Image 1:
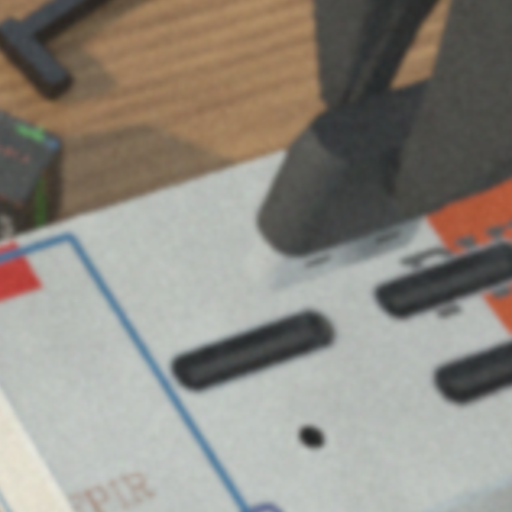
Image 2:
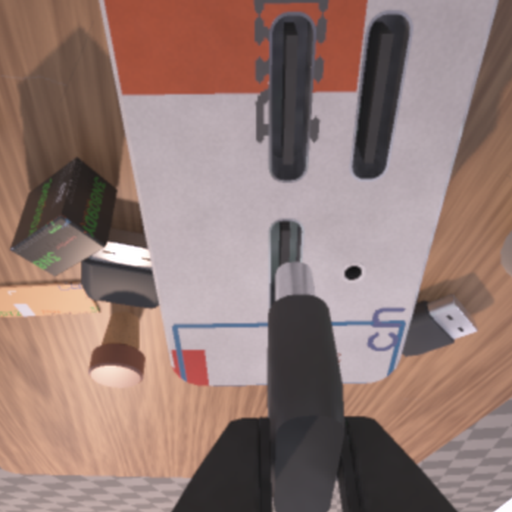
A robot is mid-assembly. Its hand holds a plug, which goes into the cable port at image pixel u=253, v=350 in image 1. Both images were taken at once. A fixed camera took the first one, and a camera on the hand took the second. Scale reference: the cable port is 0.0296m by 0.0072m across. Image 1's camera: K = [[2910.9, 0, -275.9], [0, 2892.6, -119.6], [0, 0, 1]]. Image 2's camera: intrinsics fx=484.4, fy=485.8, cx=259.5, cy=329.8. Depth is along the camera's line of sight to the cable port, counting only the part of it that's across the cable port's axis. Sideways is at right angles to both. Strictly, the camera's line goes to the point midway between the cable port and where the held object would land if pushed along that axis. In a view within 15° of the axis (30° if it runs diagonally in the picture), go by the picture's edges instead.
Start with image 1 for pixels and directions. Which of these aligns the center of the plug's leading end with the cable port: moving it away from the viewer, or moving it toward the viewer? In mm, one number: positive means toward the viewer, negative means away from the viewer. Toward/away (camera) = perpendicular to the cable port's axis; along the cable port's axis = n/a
4.9

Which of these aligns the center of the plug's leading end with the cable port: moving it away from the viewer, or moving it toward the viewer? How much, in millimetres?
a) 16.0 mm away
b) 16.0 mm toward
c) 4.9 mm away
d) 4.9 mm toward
d

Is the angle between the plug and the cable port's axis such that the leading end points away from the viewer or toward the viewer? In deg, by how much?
0°

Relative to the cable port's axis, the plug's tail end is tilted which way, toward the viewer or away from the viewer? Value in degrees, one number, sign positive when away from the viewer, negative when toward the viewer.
0

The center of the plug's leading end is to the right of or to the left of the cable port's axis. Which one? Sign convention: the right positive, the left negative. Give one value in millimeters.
3.5
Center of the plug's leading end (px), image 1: (330, 252)
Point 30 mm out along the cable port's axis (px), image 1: (309, 240)
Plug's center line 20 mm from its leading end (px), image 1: (371, 173)
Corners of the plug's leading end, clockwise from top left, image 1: (239, 261), (395, 208), (420, 242), (263, 296)
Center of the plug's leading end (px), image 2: (291, 321)
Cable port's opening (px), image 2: (285, 274)
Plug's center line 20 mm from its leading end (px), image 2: (299, 400)
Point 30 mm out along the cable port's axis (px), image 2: (292, 364)
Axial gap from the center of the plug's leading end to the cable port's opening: 23.9 mm
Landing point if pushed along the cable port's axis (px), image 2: (285, 253)
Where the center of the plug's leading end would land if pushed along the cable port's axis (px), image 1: (285, 339)
